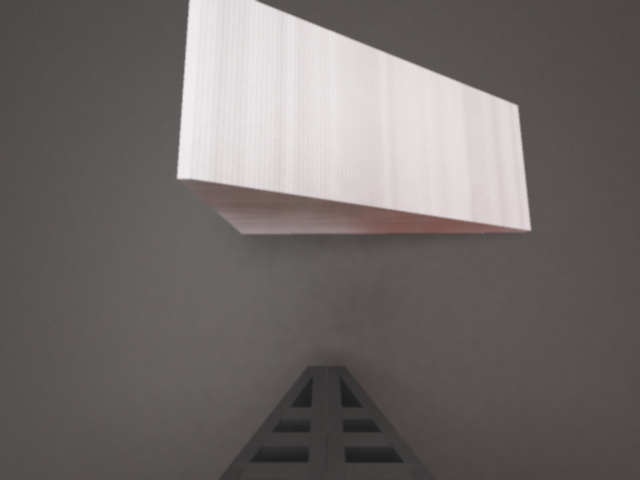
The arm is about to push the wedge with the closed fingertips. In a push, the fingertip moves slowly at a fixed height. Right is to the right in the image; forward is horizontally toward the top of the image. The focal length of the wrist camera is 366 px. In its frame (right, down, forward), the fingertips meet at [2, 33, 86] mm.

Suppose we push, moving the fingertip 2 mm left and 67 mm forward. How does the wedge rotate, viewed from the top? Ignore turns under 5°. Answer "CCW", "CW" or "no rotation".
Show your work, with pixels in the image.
The push goes from [326, 381] to [316, 118].
In the image, it goes mostly up.
The center of mass is at [342, 148]. Projected to the push's height, it's at [342, 153].
The push's line passes left of the center of mass.
Pushing up, left of the center of mass, turns it clockwise.
Answer: CW

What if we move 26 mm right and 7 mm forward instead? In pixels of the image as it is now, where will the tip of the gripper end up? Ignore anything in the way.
[435, 352]

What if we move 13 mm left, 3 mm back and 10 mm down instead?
[278, 387]

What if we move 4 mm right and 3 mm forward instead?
[344, 369]

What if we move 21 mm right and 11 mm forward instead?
[413, 334]
